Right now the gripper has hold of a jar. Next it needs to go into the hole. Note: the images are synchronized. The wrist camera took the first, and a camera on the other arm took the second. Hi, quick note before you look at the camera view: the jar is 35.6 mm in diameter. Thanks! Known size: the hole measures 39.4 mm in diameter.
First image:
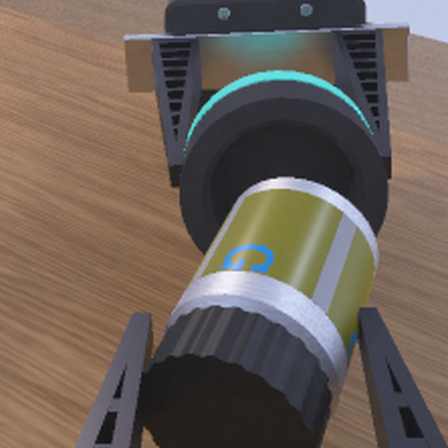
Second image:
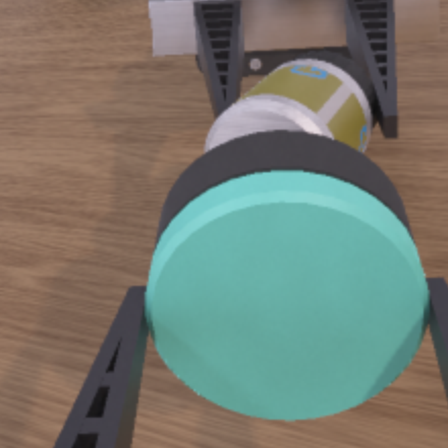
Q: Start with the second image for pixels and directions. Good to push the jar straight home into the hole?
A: No. Tilt the jar's tail end 20 degrees left and 9 degrees toward the camera, pivoting on its leading end. Move the jar 3 mm right and 2 mm away from the camera. Then guide it straight in.
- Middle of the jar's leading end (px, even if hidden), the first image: [303, 237]
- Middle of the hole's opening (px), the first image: [283, 196]
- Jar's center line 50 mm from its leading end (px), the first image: [231, 408]
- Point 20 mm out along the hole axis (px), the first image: [288, 234]
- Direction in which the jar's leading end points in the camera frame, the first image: [0.35, -0.39, 0.85]
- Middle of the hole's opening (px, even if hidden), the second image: [282, 239]
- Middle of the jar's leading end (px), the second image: [265, 170]
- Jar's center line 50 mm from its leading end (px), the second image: [321, 107]
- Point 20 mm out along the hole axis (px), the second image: [280, 188]
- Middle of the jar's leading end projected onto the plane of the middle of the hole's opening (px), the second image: [267, 232]
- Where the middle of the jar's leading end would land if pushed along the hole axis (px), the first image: [296, 188]
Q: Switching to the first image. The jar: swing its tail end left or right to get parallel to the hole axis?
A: Right
